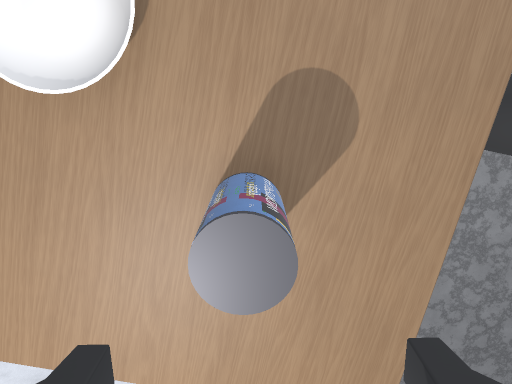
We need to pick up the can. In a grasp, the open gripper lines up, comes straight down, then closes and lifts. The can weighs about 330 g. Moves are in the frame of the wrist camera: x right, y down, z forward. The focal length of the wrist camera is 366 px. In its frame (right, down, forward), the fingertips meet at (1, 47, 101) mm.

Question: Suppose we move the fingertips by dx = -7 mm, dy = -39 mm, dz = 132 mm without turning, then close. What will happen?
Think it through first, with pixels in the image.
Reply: Open fingertips: (181, 207) and (309, 204)
Their height above the table: 99 mm
Way in: clear.
The fingers overlap it by 23 mm from their tips.
They meet a corner or a slope.
That's too steep for friction to hold.
Answer: It slips out as the fingers close.

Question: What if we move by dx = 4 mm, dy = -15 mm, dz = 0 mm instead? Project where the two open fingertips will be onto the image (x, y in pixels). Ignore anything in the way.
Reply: (127, 310) and (420, 304)

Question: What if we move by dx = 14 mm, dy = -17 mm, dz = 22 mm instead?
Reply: (180, 283) and (421, 278)
